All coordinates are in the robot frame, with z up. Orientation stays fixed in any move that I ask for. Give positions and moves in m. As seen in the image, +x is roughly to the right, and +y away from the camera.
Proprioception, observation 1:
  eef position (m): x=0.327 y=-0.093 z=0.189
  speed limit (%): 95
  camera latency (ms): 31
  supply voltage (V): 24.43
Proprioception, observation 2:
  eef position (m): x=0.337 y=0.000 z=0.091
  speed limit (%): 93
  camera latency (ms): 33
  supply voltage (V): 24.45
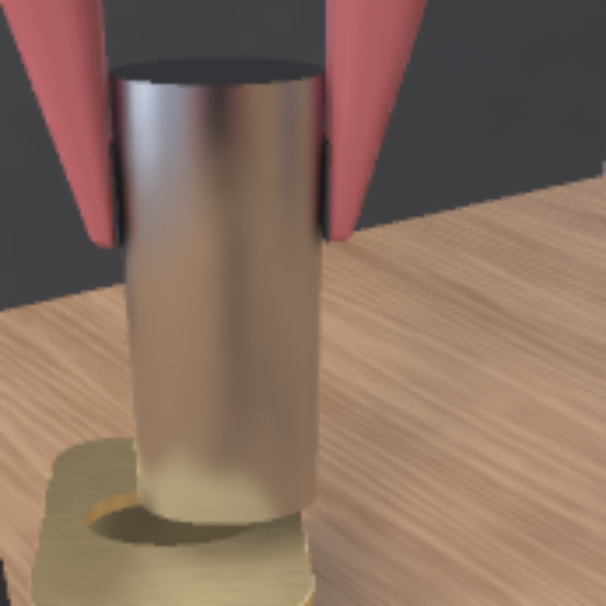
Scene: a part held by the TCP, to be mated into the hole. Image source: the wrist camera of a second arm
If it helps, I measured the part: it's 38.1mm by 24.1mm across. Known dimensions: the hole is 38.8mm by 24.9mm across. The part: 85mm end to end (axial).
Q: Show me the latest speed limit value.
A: 93%
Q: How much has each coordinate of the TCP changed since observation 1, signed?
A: x=0.010 y=0.093 z=-0.098
